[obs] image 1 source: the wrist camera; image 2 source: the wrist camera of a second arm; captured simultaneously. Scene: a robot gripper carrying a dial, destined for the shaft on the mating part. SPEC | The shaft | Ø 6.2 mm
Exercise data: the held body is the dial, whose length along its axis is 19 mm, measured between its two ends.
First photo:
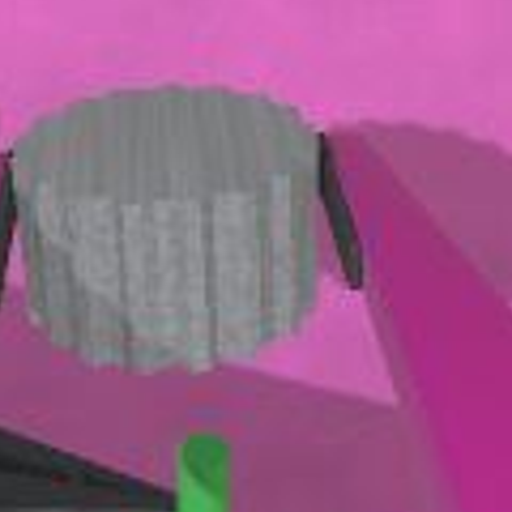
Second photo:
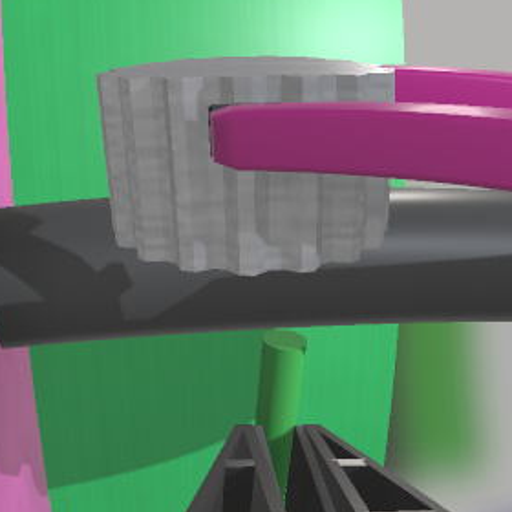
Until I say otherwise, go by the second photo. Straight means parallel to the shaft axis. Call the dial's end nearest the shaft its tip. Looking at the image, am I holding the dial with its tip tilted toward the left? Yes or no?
No
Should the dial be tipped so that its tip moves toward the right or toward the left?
Its tip should move toward the left.
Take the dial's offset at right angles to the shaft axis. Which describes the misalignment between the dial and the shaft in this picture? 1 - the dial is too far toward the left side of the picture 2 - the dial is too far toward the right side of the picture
1
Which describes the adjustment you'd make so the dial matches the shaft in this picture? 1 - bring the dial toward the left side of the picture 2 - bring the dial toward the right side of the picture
2
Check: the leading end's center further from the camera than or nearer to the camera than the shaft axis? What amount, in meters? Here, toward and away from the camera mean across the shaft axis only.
nearer, 0.0042 m
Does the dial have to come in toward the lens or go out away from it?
out
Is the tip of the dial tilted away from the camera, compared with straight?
Yes
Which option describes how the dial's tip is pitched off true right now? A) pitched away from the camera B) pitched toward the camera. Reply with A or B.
A
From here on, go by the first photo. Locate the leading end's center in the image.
[174, 293]
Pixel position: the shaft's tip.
[203, 449]
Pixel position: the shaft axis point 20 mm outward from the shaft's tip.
[204, 307]
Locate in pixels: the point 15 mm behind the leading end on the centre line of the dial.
[167, 173]
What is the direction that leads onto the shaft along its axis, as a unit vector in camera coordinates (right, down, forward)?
[-0.02, 0.88, 0.48]
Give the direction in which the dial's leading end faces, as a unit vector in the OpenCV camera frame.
[0.02, 0.91, 0.41]
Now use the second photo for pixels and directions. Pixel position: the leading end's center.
[249, 221]
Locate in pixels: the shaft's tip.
[284, 339]
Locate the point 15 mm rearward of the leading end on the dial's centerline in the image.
[246, 99]
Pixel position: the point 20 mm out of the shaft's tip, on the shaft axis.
[297, 199]
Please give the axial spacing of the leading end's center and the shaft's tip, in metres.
0.0176 m
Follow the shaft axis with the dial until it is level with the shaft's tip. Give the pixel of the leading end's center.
[241, 349]
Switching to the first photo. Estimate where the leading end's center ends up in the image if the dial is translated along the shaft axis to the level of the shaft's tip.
[175, 415]
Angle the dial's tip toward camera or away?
away
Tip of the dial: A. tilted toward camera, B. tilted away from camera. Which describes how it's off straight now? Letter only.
A
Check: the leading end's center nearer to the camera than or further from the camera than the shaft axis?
further
